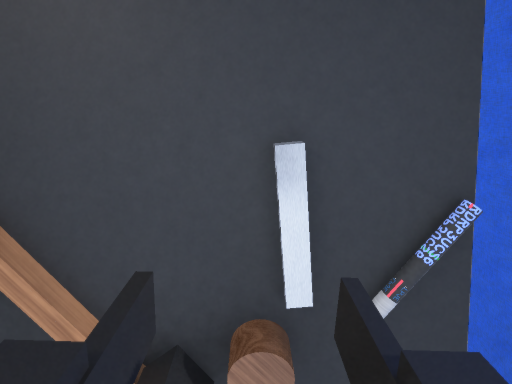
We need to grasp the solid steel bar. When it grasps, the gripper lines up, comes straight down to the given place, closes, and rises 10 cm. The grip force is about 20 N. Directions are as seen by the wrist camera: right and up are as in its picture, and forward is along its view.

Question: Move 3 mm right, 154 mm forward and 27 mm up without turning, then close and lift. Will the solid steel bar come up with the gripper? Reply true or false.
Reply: false

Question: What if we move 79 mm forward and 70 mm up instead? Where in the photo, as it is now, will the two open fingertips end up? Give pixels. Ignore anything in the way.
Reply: (199, 132) and (301, 136)

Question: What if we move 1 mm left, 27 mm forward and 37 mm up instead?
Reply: (172, 187) and (316, 192)

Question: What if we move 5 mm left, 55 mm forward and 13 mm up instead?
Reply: (179, 238) and (297, 241)

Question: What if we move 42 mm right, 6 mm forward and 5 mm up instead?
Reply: (284, 282) and (455, 287)
